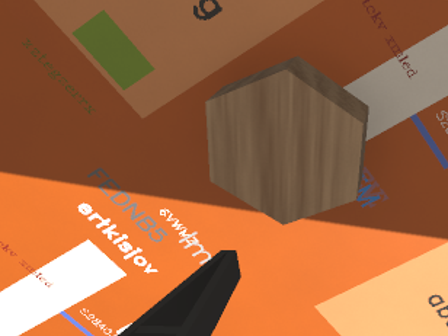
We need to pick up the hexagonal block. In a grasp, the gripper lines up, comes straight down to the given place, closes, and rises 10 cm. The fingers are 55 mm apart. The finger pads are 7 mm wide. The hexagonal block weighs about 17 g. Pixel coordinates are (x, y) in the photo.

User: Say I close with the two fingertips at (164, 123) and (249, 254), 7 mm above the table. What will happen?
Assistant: The fingers miss it, and close on air.
